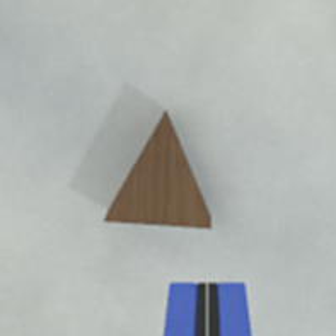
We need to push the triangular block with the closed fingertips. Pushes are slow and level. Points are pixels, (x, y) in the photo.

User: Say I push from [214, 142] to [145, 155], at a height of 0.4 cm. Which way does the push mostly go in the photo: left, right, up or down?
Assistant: left

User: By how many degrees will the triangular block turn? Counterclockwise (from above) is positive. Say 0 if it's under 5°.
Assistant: 43
